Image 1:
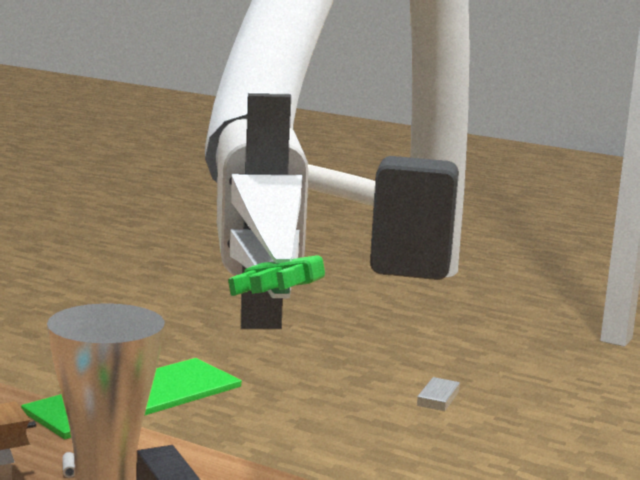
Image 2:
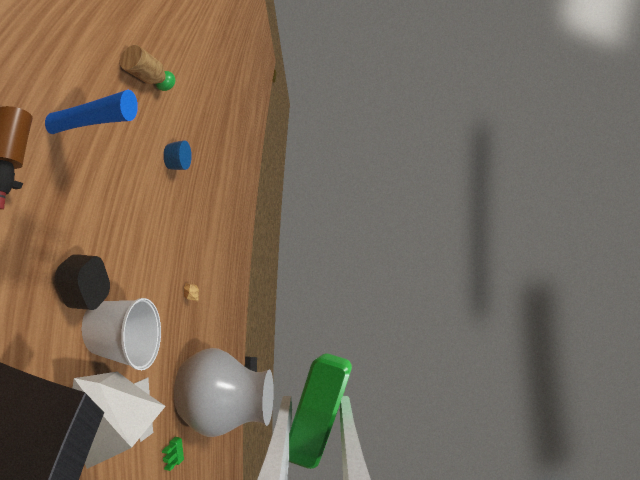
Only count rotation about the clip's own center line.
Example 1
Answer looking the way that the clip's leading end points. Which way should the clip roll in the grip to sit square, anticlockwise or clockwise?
anticlockwise
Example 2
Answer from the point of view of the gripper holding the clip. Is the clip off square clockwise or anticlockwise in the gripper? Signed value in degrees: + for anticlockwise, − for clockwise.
-17
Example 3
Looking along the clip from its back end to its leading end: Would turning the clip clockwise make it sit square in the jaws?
no
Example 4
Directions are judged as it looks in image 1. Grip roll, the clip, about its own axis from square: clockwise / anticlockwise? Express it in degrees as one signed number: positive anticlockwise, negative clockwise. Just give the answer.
+17
